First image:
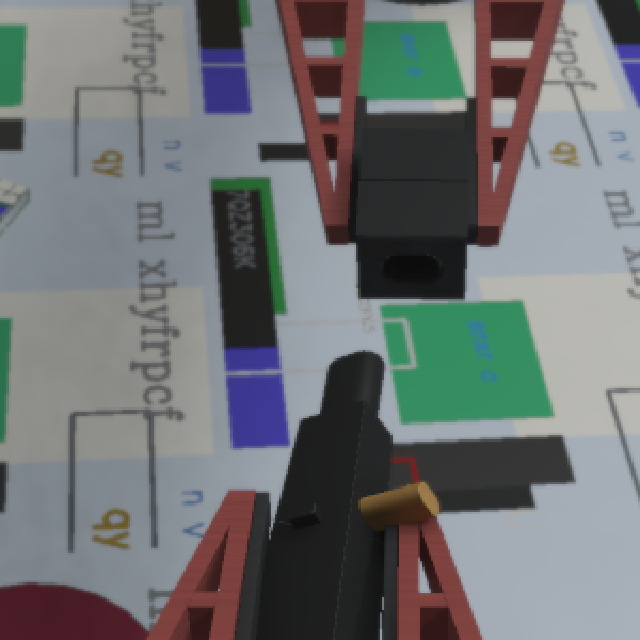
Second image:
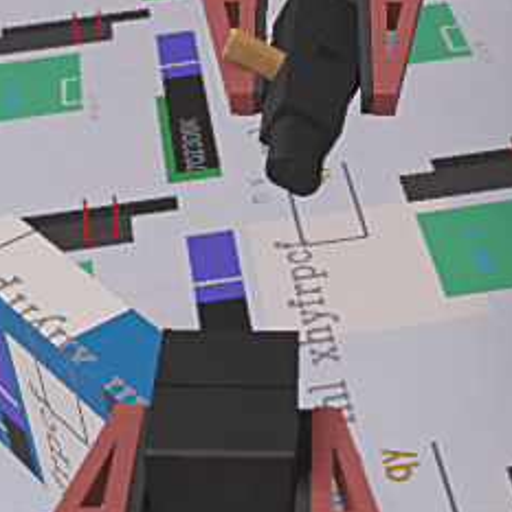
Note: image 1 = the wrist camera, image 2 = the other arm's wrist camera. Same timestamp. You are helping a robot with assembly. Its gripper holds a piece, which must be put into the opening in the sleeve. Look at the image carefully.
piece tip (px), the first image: [356, 365]
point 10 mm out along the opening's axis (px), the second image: [236, 327]
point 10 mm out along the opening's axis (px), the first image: [410, 320]
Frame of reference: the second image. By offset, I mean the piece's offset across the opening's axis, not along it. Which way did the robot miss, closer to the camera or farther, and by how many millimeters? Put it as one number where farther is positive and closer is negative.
-12 mm
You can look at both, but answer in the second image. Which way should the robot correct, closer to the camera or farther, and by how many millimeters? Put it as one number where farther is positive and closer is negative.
+12 mm
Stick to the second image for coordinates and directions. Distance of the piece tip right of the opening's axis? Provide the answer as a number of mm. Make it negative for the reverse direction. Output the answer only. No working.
6
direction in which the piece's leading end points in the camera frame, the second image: [-0.09, 0.64, -0.76]
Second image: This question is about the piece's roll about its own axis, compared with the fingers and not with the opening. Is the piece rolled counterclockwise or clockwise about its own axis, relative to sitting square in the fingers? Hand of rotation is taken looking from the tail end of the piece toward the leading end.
counterclockwise
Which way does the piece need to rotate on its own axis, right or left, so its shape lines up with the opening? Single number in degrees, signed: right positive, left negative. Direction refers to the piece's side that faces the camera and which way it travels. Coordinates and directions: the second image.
-28
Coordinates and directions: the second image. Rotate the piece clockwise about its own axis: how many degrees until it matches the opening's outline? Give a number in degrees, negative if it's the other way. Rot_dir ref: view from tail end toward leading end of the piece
28
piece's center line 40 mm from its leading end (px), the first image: [315, 623]
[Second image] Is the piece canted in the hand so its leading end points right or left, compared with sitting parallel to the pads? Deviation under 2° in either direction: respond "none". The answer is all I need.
left
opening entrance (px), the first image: [411, 270]
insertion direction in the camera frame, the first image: [0.03, -0.82, 0.58]
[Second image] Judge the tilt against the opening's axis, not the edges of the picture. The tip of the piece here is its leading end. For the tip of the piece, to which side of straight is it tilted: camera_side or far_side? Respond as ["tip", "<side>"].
["tip", "far_side"]
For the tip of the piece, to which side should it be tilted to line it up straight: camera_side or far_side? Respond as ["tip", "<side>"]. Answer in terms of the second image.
["tip", "camera_side"]
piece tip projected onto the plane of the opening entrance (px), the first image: [365, 210]
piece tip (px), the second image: [292, 177]
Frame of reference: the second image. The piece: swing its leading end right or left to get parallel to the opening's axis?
right
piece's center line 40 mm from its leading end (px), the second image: [317, 42]
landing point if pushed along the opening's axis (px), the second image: [287, 292]
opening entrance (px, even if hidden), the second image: [232, 372]
